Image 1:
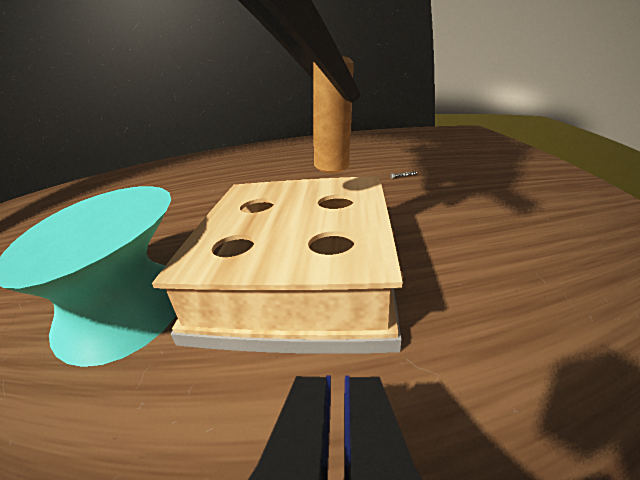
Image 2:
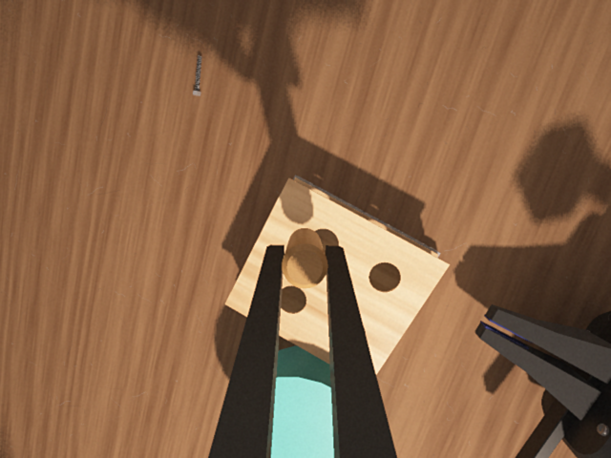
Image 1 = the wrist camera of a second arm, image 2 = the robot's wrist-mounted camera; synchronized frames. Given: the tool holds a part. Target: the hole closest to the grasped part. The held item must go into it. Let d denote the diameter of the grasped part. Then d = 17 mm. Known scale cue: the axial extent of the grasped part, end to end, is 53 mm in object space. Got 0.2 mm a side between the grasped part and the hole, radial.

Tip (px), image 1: [331, 167]
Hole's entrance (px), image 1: [335, 201]
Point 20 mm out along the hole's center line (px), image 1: [332, 160]
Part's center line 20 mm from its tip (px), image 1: [332, 128]
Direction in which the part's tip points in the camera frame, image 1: [-0.01, 0.81, 0.59]
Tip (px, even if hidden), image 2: [304, 243]
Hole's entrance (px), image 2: [323, 243]
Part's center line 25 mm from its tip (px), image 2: [304, 252]
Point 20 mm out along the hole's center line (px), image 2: [320, 251]
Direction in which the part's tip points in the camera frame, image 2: [0.02, -0.12, 0.99]
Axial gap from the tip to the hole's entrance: 13.9 mm
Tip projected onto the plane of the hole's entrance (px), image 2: [308, 238]
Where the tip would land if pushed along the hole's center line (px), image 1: [333, 194]

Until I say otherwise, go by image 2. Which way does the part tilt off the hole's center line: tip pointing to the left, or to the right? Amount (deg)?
8 deg left

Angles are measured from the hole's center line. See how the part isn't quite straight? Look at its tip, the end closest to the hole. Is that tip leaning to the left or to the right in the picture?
Left

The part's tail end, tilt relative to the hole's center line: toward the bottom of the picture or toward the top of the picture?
Up

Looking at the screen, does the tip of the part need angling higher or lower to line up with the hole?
Higher

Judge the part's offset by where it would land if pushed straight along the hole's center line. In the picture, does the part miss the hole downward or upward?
It misses upward in the picture.

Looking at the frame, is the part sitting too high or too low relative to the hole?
Too high

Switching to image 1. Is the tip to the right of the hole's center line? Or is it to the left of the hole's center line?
Left

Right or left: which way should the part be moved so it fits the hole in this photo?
right
